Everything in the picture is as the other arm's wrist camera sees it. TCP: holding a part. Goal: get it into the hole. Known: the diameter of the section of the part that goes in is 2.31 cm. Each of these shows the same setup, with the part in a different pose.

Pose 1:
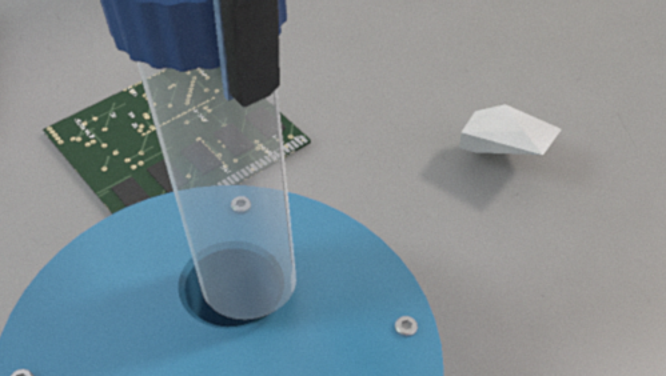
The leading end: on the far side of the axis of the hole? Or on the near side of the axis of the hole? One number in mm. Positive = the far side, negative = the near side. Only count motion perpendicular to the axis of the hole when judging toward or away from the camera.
-3.4
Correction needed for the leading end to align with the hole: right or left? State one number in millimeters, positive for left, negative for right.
4.4
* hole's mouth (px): [231, 283]
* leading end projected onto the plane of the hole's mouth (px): [250, 291]

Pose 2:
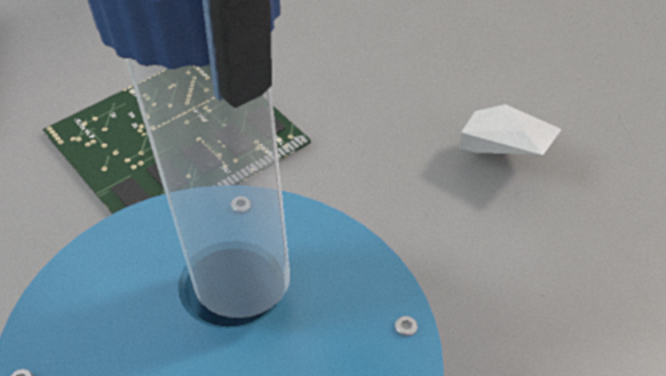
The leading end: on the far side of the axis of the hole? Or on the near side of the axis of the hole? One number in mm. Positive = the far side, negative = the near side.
-4.3
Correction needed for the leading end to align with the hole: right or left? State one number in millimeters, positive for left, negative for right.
2.8
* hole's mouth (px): [231, 283]
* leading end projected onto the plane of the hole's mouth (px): [244, 295]

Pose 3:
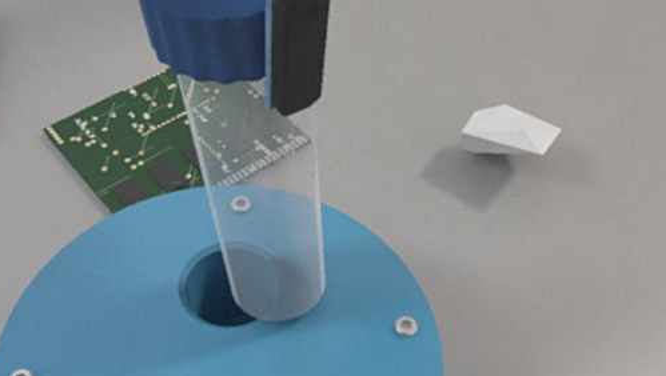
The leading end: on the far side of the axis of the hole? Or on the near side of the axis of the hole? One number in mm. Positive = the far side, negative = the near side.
-3.8
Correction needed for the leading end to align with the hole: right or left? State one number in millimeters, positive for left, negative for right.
11.7
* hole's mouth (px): [231, 283]
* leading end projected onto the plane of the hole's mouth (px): [279, 290]

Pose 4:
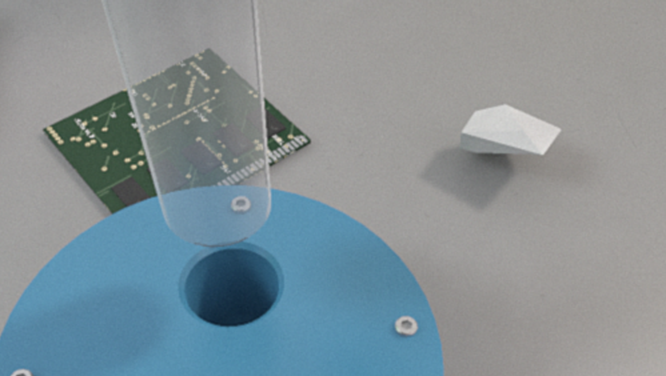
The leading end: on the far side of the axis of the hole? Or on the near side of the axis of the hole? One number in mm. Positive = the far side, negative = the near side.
0.0
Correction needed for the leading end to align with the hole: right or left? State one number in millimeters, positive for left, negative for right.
0.0
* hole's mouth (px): [231, 283]
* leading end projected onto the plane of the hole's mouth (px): [231, 283]

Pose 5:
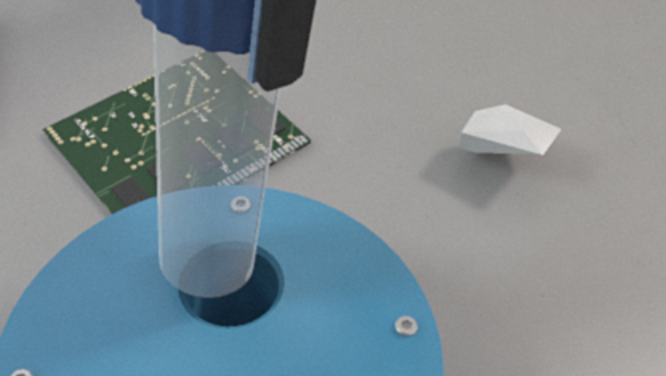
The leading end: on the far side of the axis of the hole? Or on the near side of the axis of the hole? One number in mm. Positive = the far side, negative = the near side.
4.6
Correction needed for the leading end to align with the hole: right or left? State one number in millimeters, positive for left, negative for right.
-5.0
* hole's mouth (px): [231, 283]
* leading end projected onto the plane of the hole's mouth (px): [209, 272]

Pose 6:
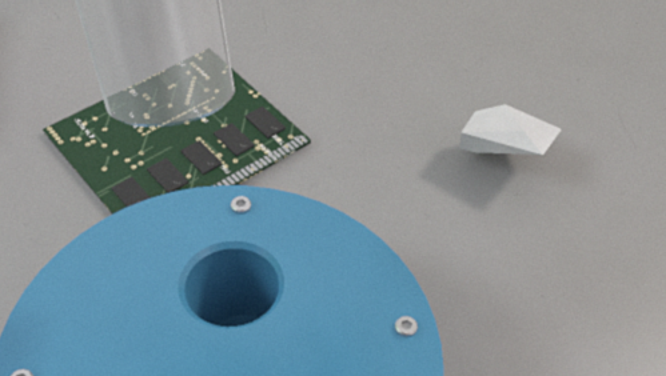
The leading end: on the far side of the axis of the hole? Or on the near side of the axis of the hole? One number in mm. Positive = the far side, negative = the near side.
2.8
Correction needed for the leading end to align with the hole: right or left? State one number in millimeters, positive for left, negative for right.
-4.8
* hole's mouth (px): [231, 283]
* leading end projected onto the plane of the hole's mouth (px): [210, 277]

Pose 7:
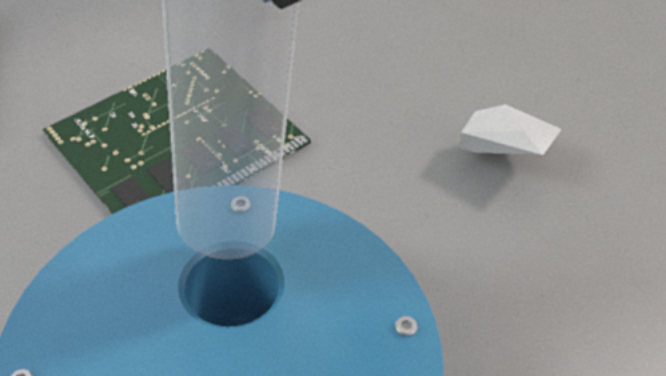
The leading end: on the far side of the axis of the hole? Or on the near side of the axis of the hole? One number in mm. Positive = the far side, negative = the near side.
5.9
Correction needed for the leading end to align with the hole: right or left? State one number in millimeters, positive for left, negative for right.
1.2
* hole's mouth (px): [231, 283]
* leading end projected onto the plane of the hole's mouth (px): [232, 263]

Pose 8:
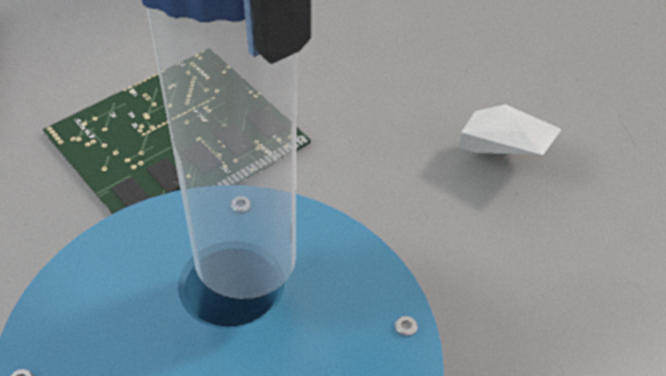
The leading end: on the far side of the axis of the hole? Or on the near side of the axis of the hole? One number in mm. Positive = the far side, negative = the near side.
-4.2
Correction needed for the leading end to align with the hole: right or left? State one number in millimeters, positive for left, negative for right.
4.2
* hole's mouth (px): [231, 283]
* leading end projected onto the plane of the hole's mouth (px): [250, 294]
